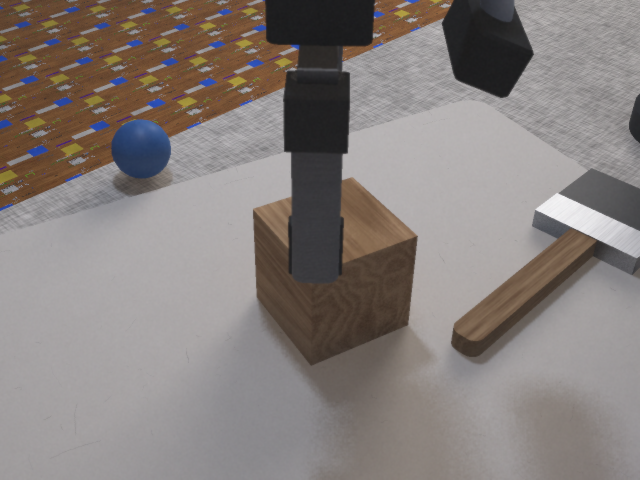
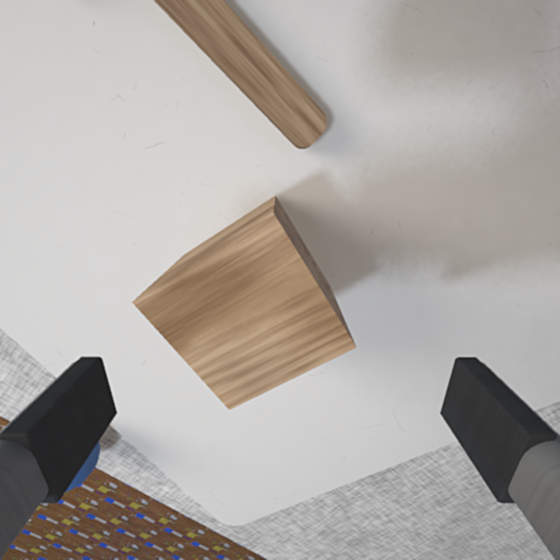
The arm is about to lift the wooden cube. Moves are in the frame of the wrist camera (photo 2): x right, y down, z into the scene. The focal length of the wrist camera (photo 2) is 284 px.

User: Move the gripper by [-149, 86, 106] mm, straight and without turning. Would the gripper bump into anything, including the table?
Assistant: No.
